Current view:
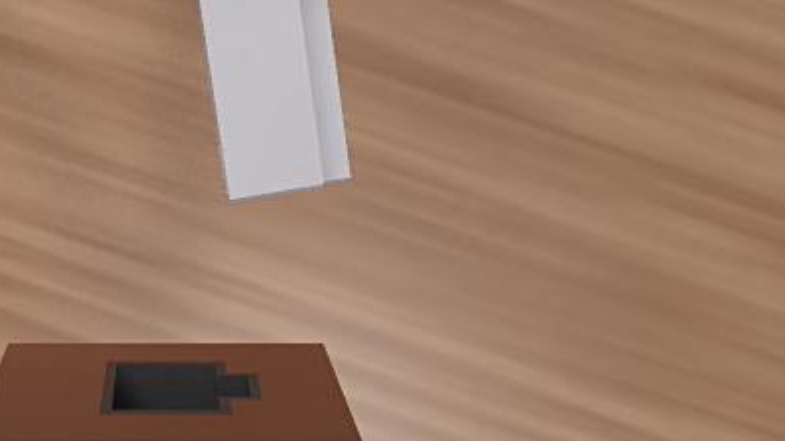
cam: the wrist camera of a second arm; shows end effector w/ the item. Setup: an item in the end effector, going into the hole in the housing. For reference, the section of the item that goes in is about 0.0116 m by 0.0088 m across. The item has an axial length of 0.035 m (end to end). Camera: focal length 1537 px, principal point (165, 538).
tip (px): (272, 192)
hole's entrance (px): (165, 386)
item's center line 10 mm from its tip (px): (252, 51)
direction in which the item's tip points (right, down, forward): [0.16, 0.96, 0.25]
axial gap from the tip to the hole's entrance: 12.1 mm
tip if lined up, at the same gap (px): (165, 213)
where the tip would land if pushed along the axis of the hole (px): (268, 353)

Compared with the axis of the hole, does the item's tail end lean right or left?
left

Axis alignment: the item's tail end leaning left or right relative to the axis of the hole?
left

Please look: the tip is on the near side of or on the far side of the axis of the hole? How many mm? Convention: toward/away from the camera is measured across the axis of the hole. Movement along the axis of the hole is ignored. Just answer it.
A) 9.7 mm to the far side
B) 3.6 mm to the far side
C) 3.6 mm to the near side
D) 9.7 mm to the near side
A

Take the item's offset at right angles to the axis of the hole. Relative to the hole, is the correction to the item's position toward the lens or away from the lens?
Toward the lens

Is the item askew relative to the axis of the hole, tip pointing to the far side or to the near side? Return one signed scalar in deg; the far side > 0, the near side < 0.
-6.2
